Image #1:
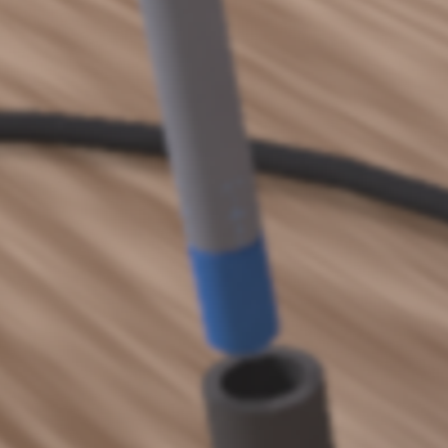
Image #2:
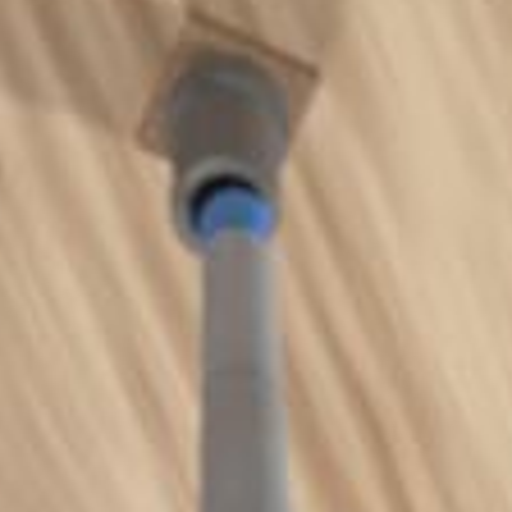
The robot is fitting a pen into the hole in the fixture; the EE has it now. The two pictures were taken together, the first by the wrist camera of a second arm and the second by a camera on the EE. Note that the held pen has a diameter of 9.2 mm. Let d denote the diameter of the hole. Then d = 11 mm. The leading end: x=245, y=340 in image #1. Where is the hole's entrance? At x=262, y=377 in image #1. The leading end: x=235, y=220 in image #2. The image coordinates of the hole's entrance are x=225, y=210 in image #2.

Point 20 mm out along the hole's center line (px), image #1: x=239, y=236
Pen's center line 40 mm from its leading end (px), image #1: x=187, y=35
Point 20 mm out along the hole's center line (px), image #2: x=223, y=263
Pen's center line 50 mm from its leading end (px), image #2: x=241, y=377
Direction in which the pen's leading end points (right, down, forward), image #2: [-0.10, -0.46, 0.88]
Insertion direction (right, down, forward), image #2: [-0.08, -0.45, 0.89]
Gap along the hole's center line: 6.2 mm
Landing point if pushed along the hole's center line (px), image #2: x=236, y=205
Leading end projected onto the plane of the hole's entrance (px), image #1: x=252, y=383
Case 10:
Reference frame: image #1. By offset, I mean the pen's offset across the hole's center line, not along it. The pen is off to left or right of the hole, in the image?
Left
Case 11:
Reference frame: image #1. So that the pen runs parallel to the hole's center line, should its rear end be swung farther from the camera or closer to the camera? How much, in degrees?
Closer, 1°
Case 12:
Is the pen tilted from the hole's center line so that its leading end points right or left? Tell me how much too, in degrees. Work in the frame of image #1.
Right, 1°
